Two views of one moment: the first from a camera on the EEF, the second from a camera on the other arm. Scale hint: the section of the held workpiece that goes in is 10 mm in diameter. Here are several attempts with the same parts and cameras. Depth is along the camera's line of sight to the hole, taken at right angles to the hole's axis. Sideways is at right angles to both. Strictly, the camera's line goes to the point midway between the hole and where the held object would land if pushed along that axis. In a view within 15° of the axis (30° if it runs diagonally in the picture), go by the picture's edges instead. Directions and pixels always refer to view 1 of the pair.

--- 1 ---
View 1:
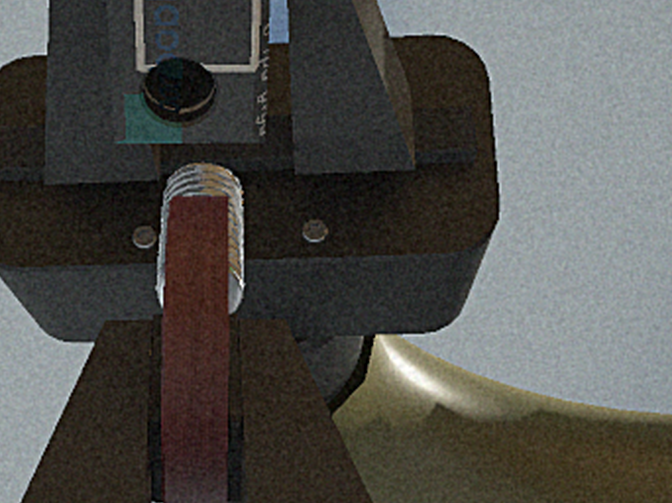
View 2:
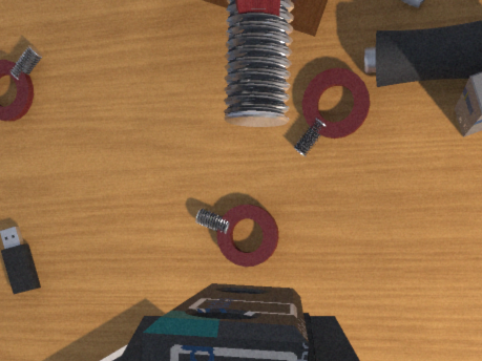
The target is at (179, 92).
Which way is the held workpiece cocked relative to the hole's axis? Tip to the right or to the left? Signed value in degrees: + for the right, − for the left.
1

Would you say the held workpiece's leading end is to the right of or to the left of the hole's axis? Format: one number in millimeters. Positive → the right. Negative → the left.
3.3
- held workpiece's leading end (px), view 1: (202, 193)
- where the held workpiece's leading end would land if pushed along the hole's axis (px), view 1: (202, 79)
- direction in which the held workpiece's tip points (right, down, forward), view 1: [0.03, -0.64, 0.77]

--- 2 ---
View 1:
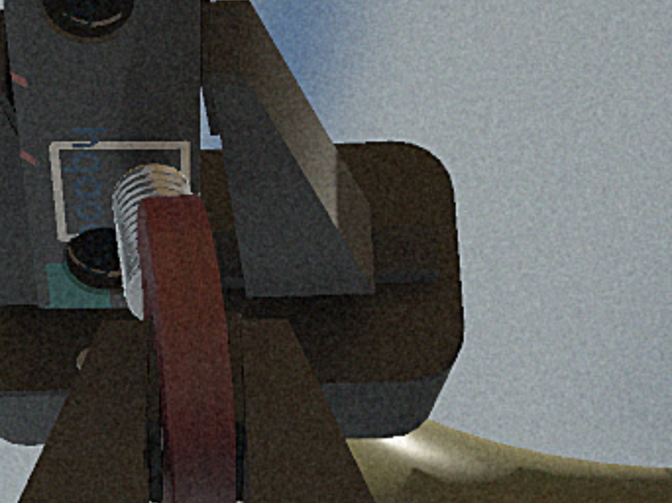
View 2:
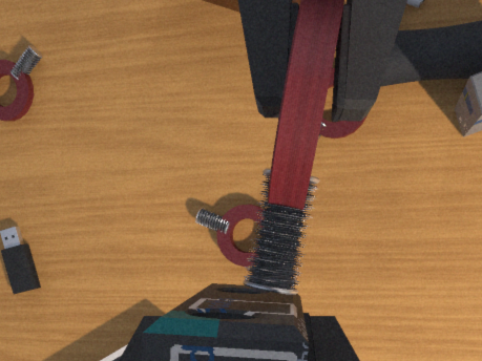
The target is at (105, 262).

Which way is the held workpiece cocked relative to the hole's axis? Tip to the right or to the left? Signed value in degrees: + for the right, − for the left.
-7

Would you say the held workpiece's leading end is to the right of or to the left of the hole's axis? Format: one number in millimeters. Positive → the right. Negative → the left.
5.3
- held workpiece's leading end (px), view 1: (151, 194)
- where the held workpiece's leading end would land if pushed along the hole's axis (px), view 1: (151, 180)
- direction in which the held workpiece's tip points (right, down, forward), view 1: [-0.12, -0.64, 0.76]

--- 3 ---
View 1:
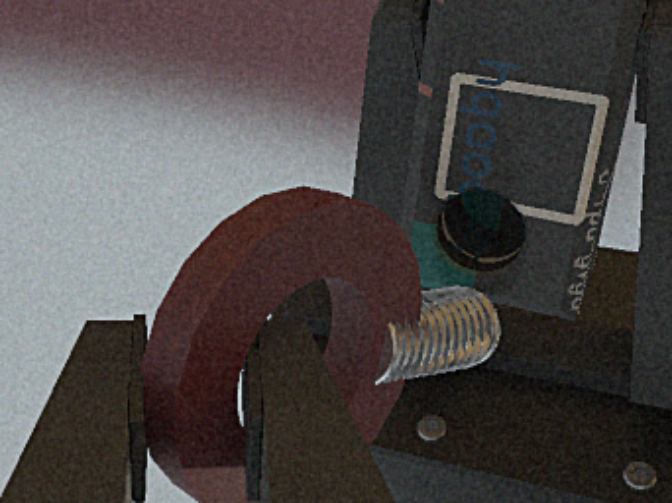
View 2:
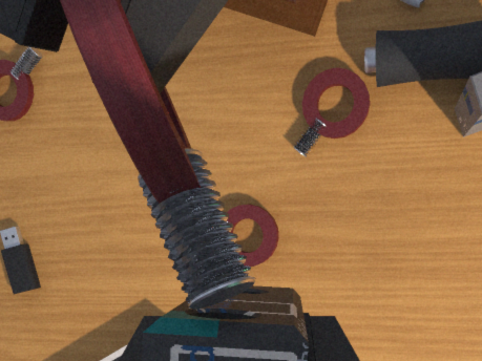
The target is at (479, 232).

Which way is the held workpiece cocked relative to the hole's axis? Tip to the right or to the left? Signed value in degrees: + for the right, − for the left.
29
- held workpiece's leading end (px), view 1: (467, 326)
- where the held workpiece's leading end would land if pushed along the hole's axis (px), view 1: (474, 312)
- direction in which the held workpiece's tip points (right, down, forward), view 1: [0.76, -0.08, 0.65]

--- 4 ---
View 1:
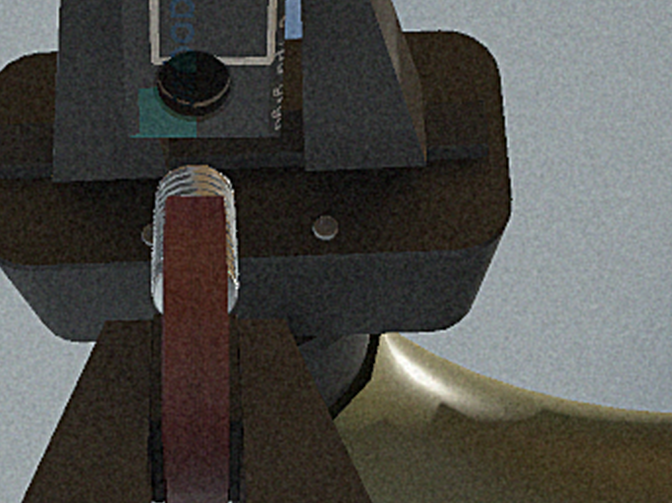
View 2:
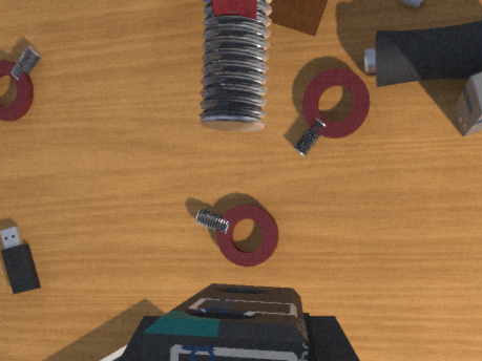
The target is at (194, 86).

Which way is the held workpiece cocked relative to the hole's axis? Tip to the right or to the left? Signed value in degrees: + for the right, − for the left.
0

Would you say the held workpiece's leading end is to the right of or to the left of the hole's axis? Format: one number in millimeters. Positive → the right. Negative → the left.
0.0
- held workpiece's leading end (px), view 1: (194, 195)
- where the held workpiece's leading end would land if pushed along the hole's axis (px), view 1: (194, 86)
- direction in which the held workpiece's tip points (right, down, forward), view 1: [0.01, -0.63, 0.78]

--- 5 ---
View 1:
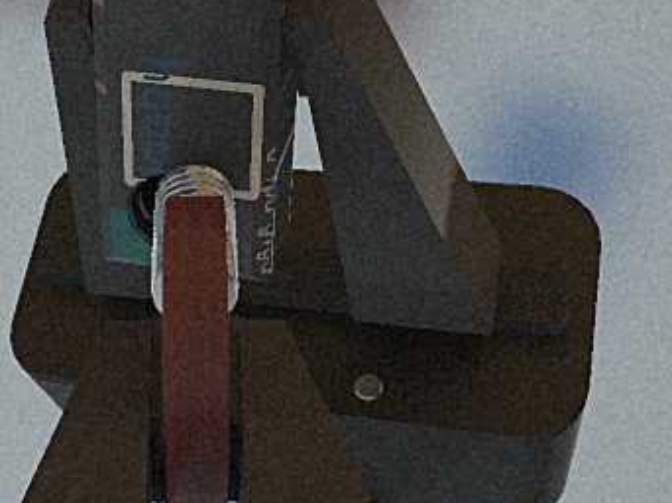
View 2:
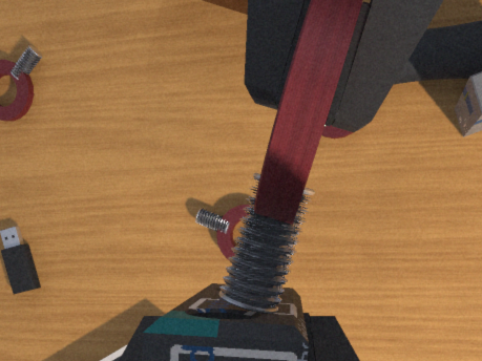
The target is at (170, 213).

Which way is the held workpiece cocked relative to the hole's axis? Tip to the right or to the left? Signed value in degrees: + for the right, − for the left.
-15

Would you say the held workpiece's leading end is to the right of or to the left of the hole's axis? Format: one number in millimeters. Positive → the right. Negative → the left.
1.7
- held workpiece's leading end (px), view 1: (194, 195)
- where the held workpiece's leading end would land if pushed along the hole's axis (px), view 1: (197, 190)
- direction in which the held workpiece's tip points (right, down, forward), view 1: [0.01, -0.63, 0.78]

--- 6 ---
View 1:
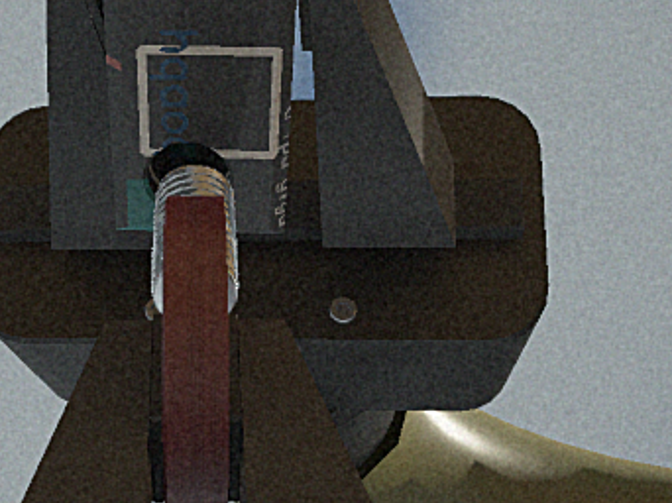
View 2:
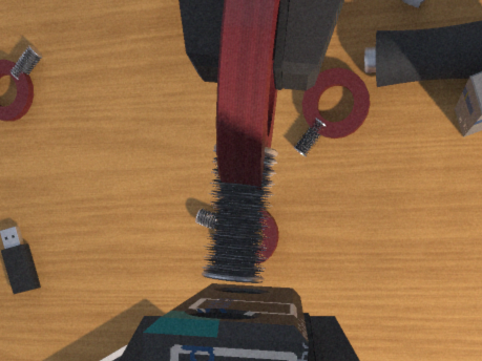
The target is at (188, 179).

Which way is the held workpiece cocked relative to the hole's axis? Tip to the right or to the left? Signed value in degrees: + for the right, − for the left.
-3

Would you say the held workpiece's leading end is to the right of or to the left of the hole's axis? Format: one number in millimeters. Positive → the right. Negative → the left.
1.0
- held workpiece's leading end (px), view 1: (194, 195)
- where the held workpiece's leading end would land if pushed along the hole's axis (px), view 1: (196, 172)
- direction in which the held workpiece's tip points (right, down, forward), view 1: [0.01, -0.63, 0.78]
